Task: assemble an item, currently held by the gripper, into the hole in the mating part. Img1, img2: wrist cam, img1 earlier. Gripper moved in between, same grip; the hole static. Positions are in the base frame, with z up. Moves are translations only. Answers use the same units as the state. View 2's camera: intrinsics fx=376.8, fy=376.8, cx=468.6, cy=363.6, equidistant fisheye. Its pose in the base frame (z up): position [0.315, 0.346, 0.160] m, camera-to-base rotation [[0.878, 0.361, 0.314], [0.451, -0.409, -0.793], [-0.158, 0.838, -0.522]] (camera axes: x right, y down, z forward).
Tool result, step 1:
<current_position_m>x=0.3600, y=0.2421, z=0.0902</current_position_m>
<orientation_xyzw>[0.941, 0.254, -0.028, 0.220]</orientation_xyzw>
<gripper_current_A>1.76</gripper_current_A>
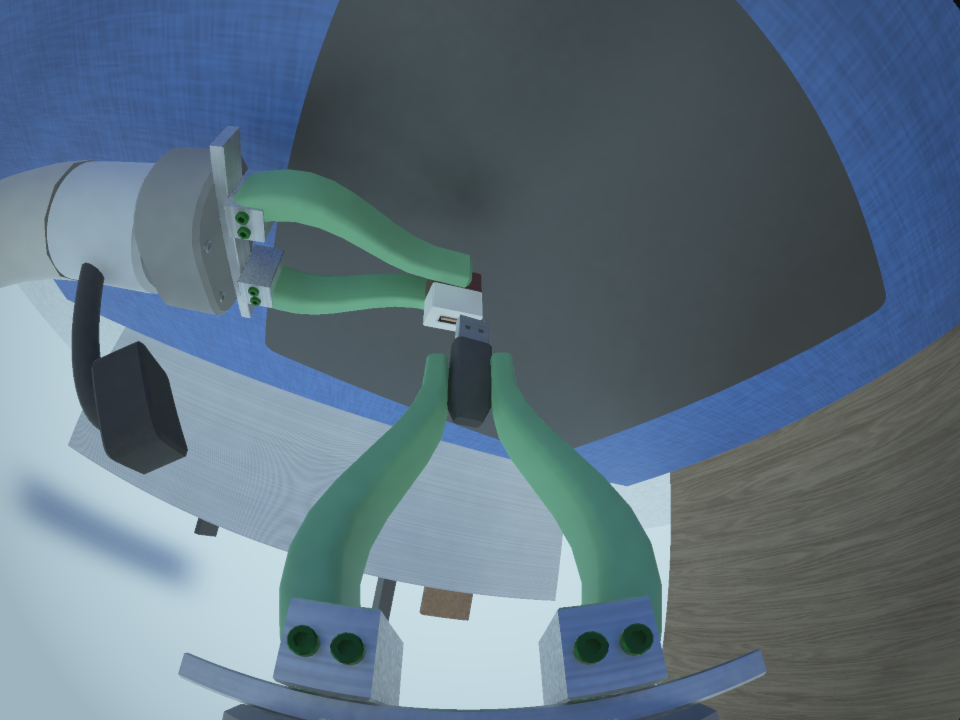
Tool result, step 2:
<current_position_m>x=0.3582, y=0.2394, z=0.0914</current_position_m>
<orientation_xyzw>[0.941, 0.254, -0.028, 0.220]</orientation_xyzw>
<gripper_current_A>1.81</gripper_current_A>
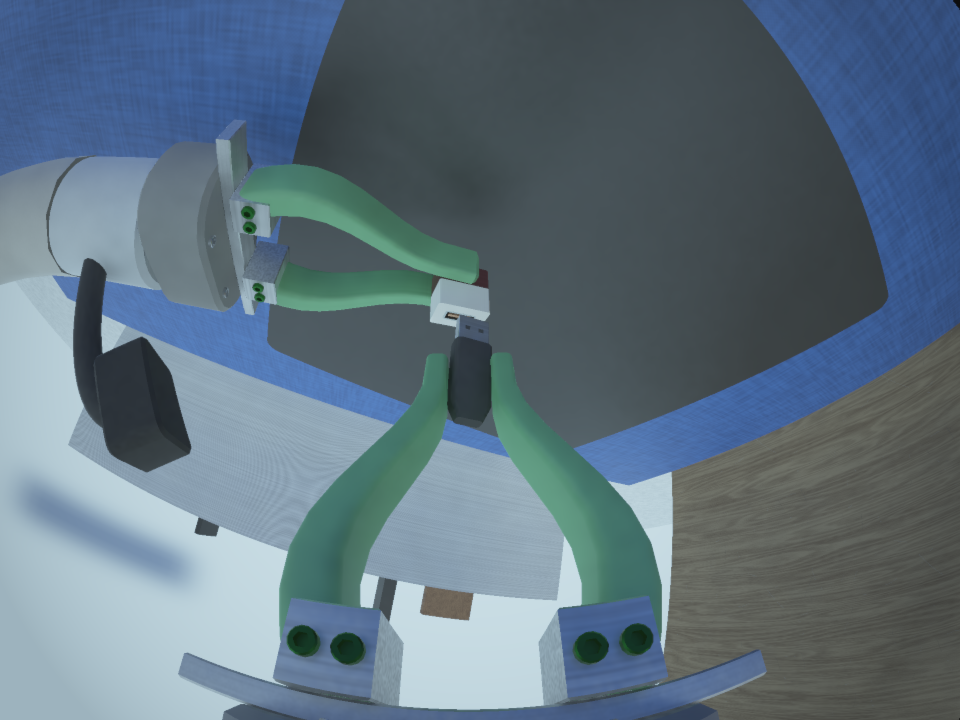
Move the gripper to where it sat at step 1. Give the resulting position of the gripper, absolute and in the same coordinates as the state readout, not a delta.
x=0.3600, y=0.2421, z=0.0902
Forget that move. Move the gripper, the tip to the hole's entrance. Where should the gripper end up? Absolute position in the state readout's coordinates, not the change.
x=0.3572, y=0.2249, z=0.0803
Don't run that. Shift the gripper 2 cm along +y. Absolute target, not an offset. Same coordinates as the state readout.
x=0.3582, y=0.2594, z=0.0914
